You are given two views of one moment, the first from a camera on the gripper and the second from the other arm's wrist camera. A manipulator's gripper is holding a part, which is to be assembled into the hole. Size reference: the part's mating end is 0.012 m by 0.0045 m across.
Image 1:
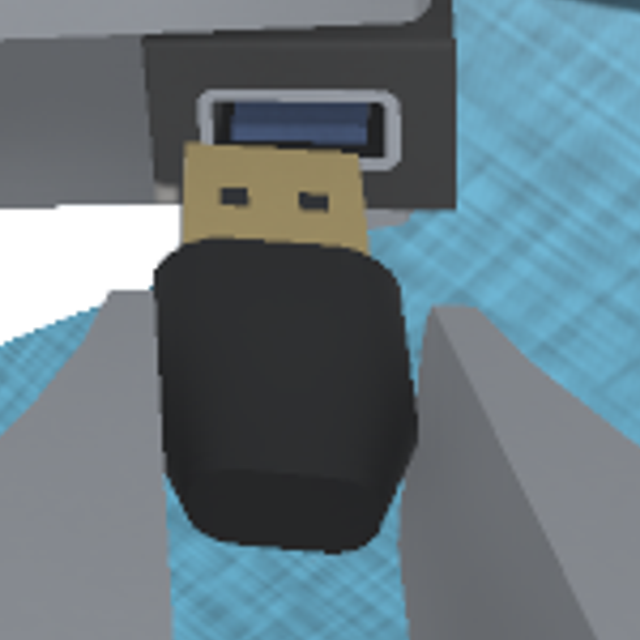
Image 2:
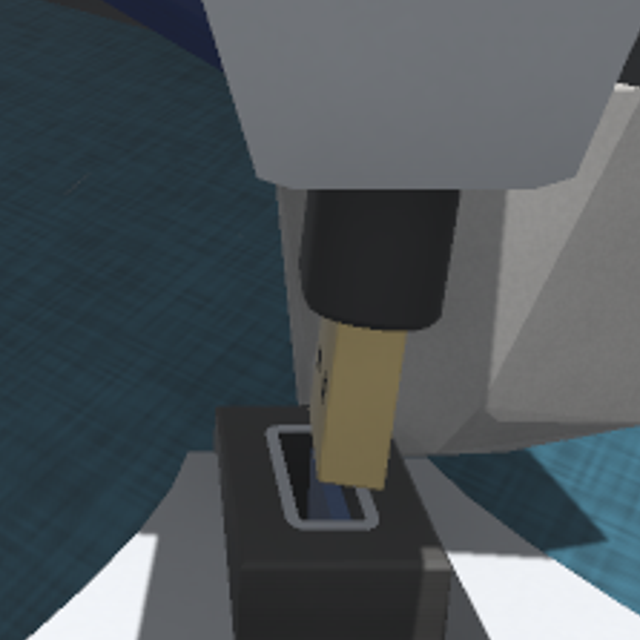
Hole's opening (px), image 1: (298, 129)
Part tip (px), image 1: (269, 170)
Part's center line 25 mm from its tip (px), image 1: (280, 451)
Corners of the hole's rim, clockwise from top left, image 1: (210, 100), (385, 102), (386, 158), (214, 155)
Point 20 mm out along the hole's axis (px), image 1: (283, 308)
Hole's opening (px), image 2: (318, 473)
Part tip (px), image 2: (343, 448)
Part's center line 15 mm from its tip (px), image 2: (370, 254)
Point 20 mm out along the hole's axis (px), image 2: (330, 227)
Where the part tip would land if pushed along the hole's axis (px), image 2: (341, 487)
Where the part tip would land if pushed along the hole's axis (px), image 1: (272, 144)
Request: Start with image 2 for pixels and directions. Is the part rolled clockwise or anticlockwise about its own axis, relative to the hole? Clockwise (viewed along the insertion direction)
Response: Clockwise
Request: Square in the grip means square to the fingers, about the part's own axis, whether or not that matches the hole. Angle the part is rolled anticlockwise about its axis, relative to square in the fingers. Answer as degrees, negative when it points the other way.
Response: 1
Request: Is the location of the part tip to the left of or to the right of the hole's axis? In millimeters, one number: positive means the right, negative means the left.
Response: 1.7
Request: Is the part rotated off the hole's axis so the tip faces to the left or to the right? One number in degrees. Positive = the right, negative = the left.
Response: -4
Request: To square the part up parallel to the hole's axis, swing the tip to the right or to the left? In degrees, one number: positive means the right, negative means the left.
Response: 4
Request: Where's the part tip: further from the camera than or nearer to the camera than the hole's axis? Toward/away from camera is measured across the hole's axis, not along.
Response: Nearer
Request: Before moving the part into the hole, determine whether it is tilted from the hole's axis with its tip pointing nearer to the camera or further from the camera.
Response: Nearer
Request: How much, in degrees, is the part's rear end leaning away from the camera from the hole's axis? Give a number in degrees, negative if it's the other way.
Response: 6
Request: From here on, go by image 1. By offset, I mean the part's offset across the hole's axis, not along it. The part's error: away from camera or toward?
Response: Away from the camera.
